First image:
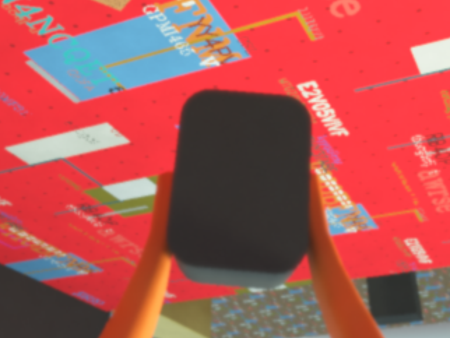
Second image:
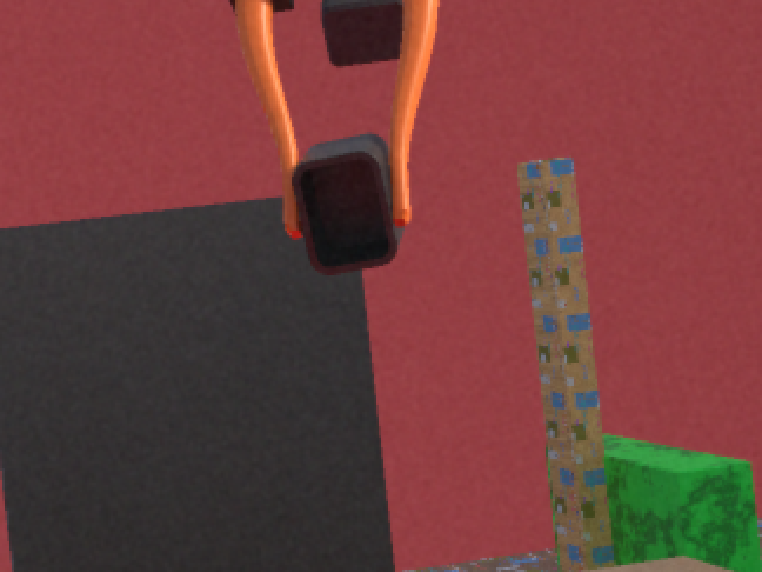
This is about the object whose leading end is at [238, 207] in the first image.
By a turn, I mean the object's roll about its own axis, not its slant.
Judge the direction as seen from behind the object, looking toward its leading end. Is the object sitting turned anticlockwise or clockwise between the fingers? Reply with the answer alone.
Clockwise
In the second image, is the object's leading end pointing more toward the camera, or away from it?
Toward
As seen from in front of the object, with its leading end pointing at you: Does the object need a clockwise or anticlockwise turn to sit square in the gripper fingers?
Clockwise
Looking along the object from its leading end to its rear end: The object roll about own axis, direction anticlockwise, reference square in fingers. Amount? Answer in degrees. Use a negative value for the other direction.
5
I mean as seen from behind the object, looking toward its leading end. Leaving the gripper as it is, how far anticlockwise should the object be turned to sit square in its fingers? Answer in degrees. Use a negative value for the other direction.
5
